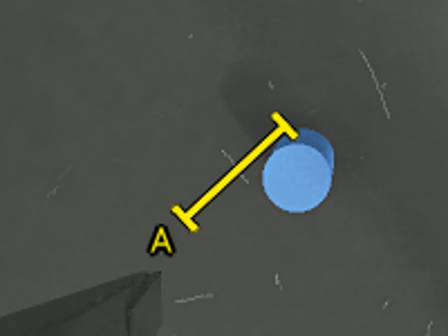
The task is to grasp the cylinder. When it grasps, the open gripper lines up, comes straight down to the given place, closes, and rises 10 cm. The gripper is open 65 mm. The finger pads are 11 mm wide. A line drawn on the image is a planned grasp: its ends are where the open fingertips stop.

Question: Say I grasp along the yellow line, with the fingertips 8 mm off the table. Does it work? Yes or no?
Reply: No
